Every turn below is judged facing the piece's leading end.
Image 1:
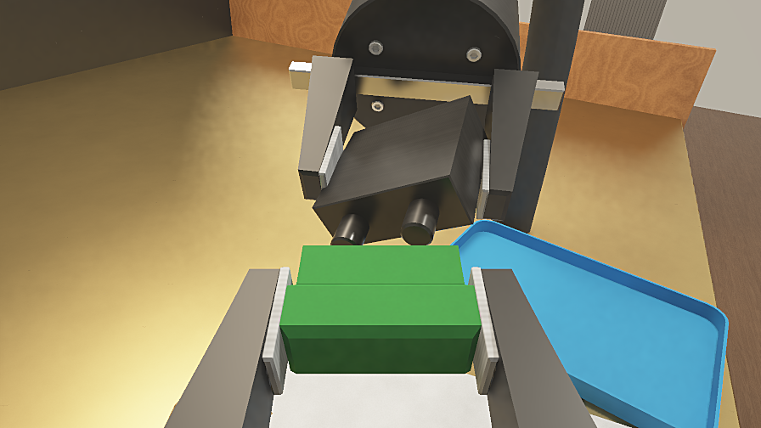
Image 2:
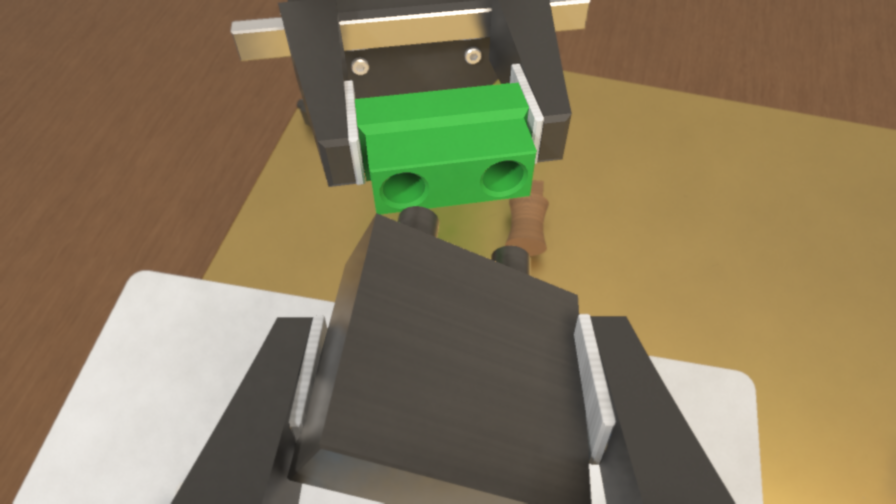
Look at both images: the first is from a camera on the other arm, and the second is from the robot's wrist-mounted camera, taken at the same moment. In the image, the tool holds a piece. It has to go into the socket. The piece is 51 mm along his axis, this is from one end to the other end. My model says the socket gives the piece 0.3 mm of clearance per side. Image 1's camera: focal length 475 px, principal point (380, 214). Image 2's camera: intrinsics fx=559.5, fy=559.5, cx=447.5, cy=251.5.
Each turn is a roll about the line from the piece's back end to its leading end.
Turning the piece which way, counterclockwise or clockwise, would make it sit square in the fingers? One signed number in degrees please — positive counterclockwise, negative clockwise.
-27
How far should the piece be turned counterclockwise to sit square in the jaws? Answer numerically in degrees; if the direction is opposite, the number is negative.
-27
